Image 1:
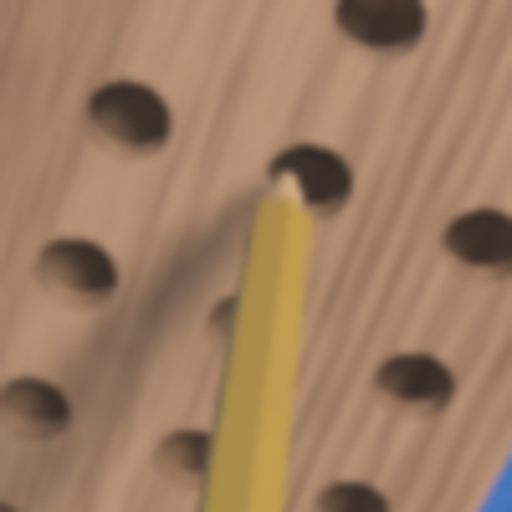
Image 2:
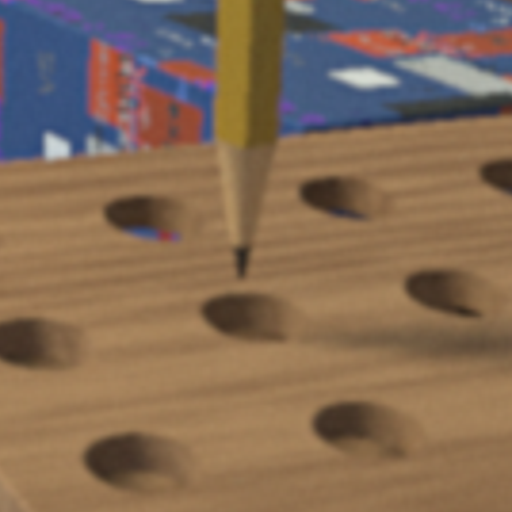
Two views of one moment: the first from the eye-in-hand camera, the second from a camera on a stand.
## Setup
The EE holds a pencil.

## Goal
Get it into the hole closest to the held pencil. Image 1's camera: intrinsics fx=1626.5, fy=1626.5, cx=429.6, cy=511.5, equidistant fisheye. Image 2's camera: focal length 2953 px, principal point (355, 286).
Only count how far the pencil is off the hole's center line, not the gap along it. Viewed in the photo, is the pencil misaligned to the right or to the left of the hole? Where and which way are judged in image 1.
Left
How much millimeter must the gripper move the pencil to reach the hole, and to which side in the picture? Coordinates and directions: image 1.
3 mm to the right
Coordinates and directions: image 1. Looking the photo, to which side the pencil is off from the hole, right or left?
Left
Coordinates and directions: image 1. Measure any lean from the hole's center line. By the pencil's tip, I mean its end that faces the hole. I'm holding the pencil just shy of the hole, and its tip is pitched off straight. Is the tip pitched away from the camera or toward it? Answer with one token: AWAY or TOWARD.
AWAY
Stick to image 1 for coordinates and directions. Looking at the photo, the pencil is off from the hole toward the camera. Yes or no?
Yes
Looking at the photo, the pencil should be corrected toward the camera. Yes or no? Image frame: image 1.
No
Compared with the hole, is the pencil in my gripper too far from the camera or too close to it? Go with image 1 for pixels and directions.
It's too close to the camera.
